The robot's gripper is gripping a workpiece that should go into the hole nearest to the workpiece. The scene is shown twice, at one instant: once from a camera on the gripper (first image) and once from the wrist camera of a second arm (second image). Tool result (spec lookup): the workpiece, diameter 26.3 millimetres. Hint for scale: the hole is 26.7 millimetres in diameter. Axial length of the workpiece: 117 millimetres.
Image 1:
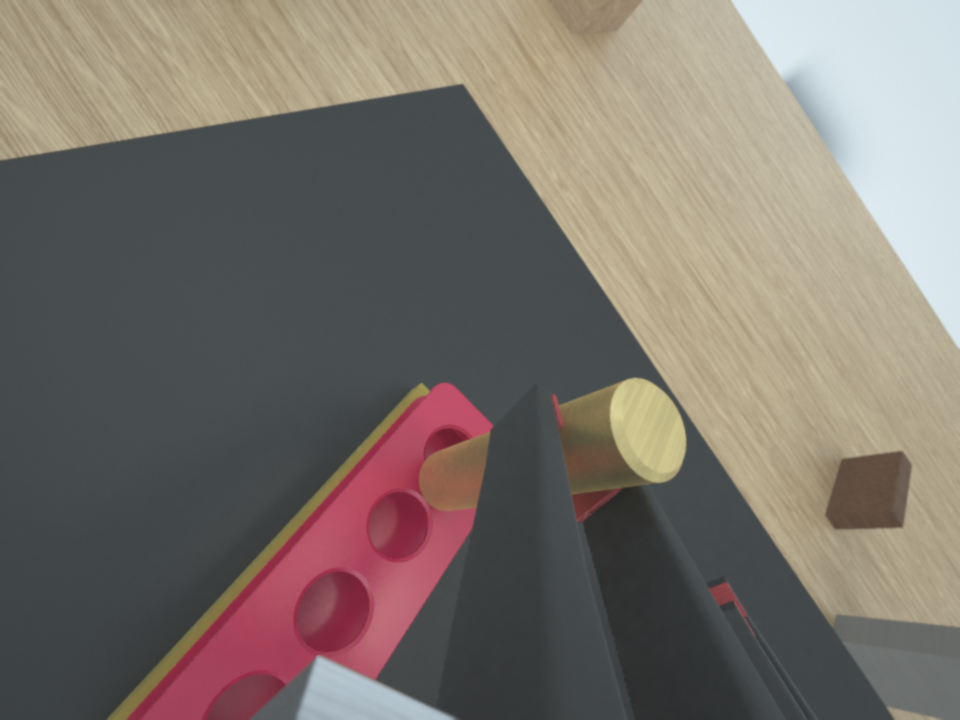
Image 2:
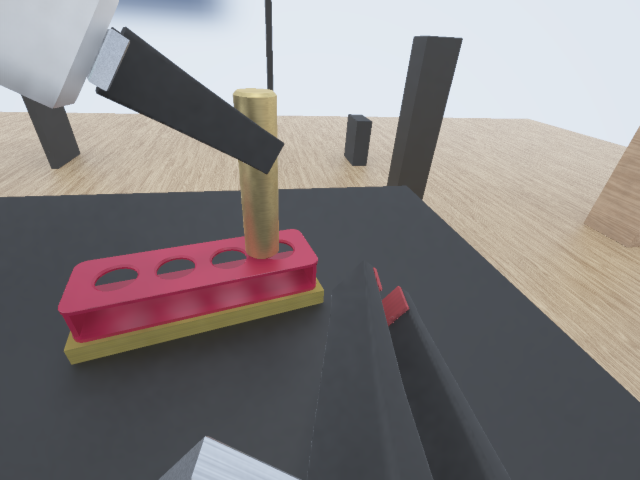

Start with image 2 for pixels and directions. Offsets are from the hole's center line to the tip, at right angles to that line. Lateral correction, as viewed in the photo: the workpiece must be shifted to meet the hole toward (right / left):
Right
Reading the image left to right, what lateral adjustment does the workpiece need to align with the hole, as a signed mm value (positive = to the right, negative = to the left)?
+12 mm
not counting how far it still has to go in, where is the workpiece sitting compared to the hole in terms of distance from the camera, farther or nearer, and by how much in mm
nearer, 6 mm
